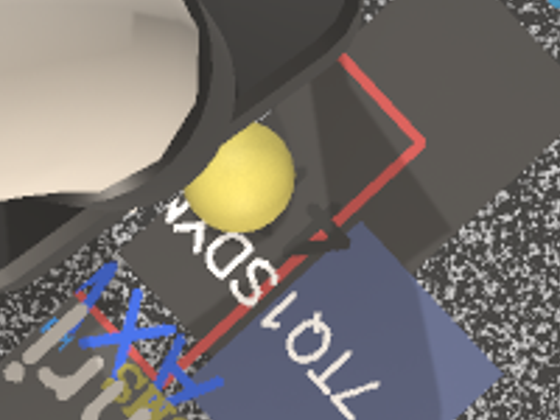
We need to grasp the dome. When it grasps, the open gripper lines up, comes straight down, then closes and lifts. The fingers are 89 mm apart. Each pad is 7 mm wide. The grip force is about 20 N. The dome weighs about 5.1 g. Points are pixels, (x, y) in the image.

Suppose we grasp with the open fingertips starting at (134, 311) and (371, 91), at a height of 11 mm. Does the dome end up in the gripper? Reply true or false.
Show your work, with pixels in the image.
Way in: clear.
The fingers overlap it by 4 mm from their tips.
They meet a corner or a slope.
That's too steep for friction to hold.
Answer: false
